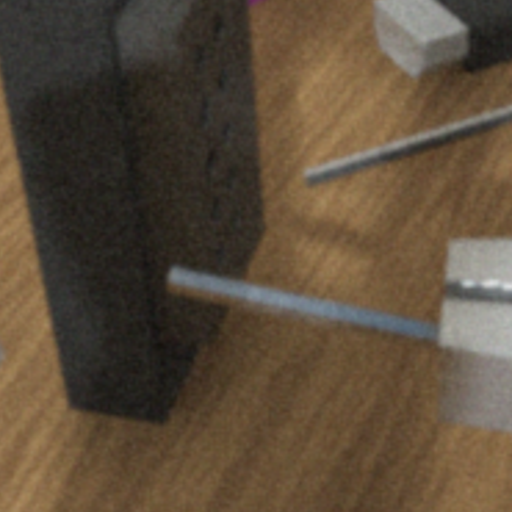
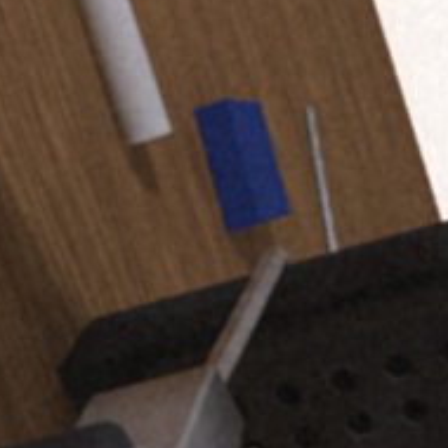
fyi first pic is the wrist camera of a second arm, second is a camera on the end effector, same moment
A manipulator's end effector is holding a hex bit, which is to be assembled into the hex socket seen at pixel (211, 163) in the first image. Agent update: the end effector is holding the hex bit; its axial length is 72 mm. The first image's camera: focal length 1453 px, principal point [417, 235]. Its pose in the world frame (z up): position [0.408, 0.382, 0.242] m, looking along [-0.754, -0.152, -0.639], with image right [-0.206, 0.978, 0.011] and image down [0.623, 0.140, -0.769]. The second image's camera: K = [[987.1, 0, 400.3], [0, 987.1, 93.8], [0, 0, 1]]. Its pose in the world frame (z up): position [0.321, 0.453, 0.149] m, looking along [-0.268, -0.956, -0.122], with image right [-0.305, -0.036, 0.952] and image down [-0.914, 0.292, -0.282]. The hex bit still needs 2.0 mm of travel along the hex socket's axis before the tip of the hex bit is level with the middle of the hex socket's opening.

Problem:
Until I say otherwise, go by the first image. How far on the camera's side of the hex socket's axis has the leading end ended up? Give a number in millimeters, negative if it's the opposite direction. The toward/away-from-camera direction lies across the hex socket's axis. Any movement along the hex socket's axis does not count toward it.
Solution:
18

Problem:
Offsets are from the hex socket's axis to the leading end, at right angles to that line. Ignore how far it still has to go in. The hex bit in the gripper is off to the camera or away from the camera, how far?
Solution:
To the camera, 18 mm.

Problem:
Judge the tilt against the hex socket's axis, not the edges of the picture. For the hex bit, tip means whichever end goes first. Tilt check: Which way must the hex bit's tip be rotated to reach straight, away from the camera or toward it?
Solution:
The tip must be rotated 13° away from the camera.
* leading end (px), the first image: [170, 278]
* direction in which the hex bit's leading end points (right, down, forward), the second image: [0.19, -0.45, 0.87]

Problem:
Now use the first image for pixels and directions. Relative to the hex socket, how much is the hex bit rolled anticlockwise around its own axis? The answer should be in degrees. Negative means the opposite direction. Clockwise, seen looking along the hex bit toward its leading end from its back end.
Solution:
-1
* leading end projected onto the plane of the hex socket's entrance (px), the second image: [279, 249]
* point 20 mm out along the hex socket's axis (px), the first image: [337, 180]
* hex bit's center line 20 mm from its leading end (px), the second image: [232, 343]
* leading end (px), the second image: [277, 255]
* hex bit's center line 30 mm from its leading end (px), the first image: [377, 323]
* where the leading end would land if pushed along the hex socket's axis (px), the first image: [157, 276]
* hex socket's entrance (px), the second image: [342, 381]

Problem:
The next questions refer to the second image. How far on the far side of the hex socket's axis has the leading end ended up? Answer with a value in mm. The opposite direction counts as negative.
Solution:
-20

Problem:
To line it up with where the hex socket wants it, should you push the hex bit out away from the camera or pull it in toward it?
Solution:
Push out
